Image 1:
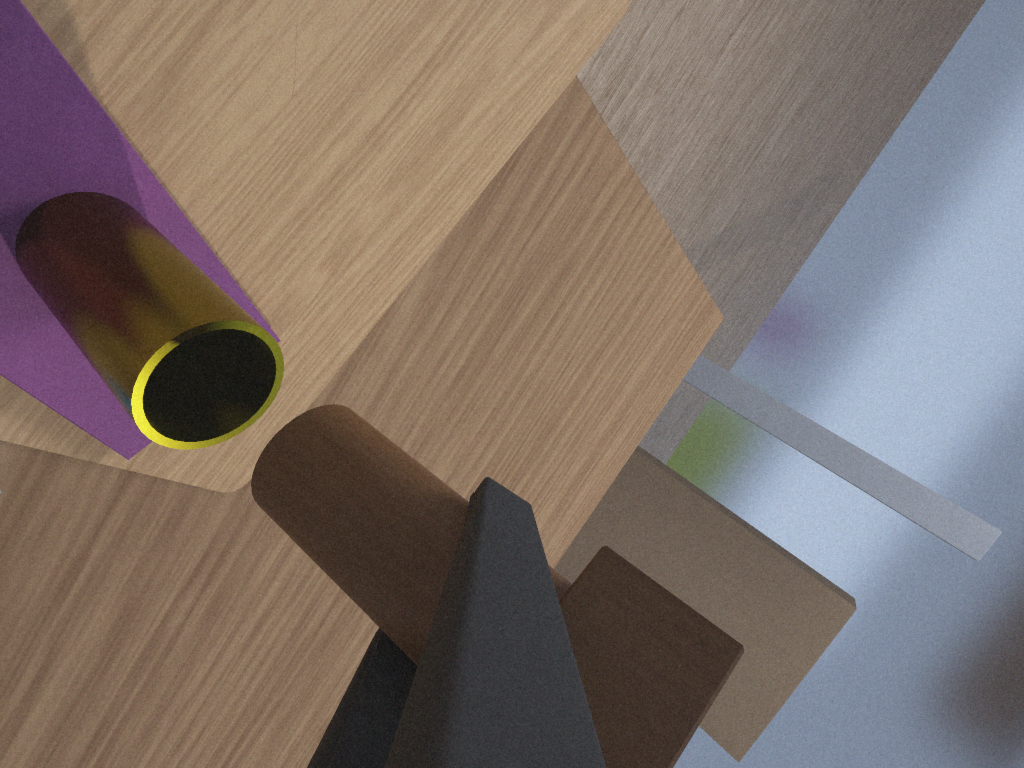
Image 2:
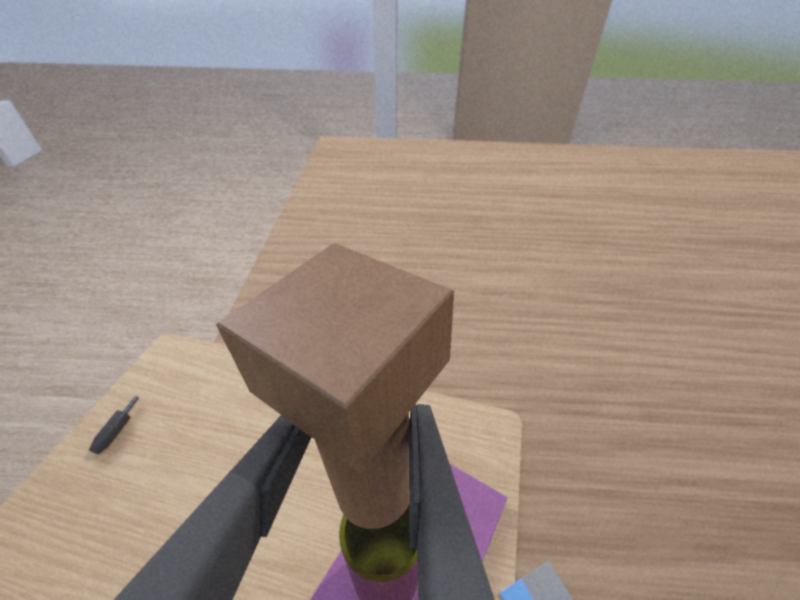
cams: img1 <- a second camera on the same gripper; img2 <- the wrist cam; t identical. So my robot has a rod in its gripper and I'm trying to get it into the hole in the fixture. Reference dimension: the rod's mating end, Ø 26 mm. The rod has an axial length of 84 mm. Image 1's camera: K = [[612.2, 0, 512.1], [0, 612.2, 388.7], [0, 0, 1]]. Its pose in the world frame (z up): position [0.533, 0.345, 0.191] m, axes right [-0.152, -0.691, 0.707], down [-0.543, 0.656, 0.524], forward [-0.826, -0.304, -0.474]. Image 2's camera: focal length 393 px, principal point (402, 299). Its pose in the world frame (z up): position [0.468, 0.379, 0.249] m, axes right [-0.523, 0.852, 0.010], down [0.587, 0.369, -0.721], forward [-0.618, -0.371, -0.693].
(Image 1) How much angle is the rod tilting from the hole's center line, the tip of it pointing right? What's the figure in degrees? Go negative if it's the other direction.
-3.7

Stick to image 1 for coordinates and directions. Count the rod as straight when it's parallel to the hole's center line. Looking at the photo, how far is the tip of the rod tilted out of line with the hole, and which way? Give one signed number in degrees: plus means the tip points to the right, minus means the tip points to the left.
-3.7°

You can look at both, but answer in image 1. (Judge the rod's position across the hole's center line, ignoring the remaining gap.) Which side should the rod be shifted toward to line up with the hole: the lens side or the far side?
the lens side

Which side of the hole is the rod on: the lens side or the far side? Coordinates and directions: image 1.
the far side
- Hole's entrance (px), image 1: (214, 387)
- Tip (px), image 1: (310, 459)
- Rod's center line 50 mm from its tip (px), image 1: (490, 619)
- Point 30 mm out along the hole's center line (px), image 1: (286, 466)
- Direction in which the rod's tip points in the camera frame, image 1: [-0.75, -0.49, 0.45]
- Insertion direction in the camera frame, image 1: [-0.71, -0.52, 0.47]
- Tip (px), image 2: (374, 486)
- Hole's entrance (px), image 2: (382, 529)
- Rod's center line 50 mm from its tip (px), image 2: (357, 402)
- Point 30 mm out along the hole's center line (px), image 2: (380, 501)
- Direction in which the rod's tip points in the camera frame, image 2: [0.04, 0.75, 0.66]
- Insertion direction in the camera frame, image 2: [-0.01, 0.72, 0.69]
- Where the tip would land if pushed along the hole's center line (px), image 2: (377, 516)
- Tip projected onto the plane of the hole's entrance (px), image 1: (236, 381)
